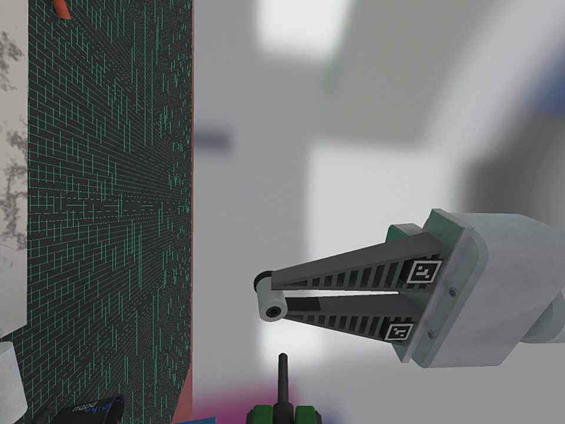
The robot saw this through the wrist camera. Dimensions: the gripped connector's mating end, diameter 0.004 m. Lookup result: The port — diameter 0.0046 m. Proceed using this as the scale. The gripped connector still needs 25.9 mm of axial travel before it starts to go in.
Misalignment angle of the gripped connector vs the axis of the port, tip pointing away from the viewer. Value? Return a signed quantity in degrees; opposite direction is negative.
4

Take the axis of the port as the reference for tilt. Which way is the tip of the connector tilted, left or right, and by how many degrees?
Right, 11 degrees

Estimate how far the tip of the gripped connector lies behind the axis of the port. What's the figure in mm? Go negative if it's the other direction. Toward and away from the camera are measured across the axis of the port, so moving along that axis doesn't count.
-5

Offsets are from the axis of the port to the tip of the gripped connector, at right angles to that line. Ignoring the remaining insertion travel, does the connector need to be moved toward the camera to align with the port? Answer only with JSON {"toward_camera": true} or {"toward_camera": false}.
{"toward_camera": false}

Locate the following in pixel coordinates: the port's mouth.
(273, 312)

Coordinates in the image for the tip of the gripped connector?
(283, 354)

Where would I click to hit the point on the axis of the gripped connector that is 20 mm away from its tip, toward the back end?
(283, 414)

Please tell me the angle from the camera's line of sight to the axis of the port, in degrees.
51 degrees

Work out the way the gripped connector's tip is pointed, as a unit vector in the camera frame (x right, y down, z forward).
[0.00, -0.38, 0.93]

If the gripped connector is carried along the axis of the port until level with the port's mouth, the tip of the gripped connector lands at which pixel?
(273, 305)
